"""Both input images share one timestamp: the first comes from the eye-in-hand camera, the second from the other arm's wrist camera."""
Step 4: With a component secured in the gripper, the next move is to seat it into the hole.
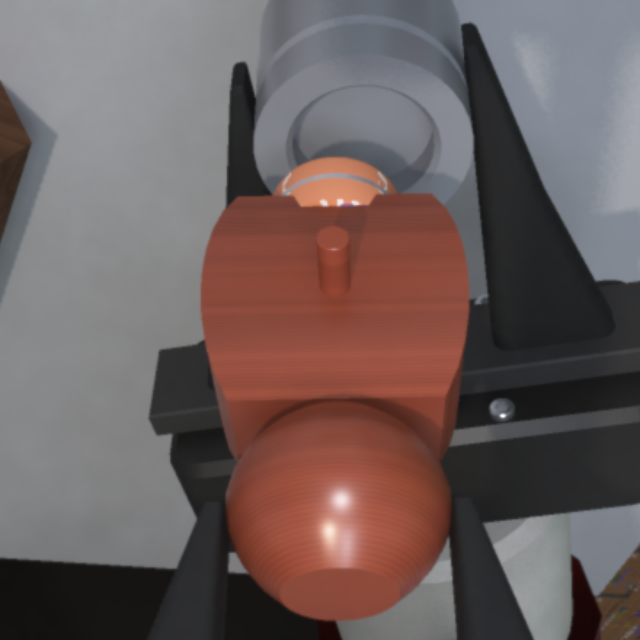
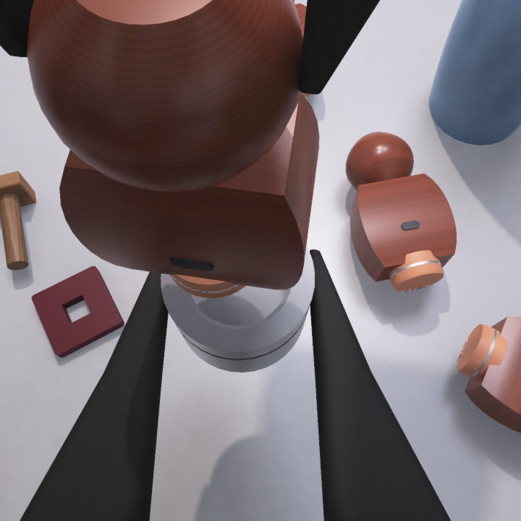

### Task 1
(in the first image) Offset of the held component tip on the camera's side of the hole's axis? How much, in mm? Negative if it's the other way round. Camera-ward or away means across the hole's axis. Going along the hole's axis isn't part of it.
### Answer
0
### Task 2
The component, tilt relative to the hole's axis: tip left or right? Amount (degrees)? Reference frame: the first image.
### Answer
0°
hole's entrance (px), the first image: (363, 152)
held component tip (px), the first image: (336, 206)
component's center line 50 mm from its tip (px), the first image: (338, 489)
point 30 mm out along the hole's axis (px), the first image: (368, 298)
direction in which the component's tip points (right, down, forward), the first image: [-0.03, -0.87, 0.50]
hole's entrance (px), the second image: (237, 275)
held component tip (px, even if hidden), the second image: (213, 253)
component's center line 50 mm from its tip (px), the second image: (175, 81)
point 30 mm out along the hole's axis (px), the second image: (230, 214)
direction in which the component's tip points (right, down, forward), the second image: [0.00, 0.37, 0.93]
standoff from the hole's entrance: 12 mm
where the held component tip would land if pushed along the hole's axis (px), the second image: (218, 273)
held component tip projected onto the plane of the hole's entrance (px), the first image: (335, 153)
